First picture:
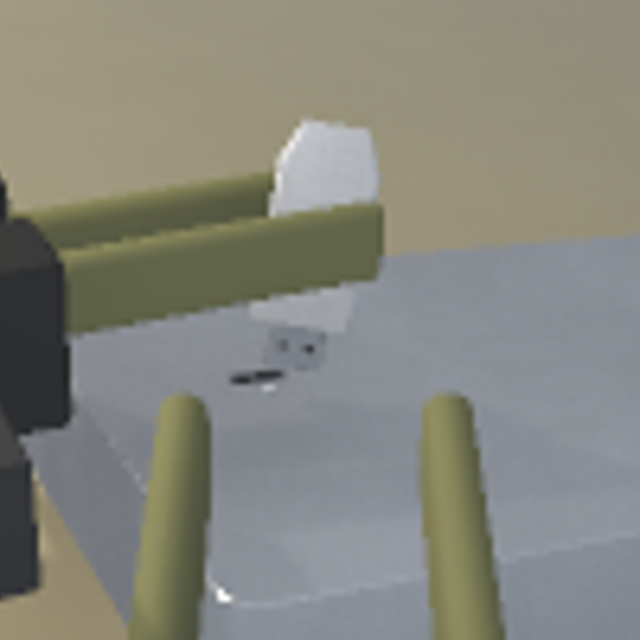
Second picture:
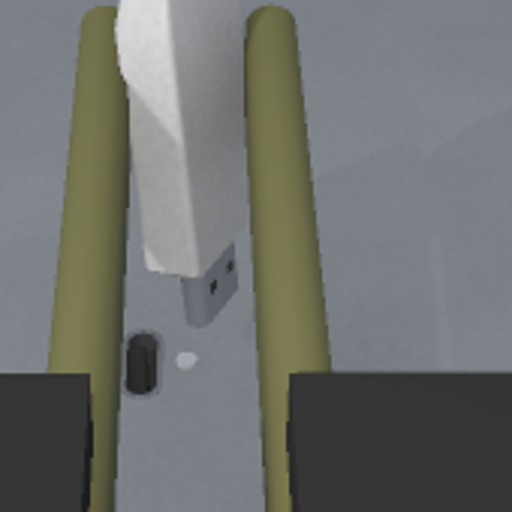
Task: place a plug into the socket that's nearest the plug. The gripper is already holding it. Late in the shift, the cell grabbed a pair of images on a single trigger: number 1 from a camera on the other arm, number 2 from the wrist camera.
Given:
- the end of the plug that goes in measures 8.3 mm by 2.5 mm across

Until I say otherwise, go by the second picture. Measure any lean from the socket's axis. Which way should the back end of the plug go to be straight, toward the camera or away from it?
Toward the camera, by 7.9°.
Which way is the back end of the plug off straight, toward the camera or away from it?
Away from the camera, by 7.9°.
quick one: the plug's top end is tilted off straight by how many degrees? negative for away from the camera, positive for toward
-7.9°
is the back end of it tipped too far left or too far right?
left
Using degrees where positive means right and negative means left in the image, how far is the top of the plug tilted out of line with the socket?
-3.3°
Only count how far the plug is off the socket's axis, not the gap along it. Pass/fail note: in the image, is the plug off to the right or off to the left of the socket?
Off to the right
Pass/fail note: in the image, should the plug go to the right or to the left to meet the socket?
To the left
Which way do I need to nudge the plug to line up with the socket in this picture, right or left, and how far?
Left, 7.0 mm
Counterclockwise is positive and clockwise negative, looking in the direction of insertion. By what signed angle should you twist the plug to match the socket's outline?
+25.1°
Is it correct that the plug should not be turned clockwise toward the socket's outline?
Yes
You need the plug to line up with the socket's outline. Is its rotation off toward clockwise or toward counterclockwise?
It's off toward clockwise.
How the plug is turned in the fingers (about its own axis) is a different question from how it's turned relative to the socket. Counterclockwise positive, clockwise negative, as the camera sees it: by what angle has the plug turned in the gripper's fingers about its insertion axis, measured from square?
-25.7°
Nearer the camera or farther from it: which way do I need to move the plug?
Nearer the camera.
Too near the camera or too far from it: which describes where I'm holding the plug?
Too far from it.
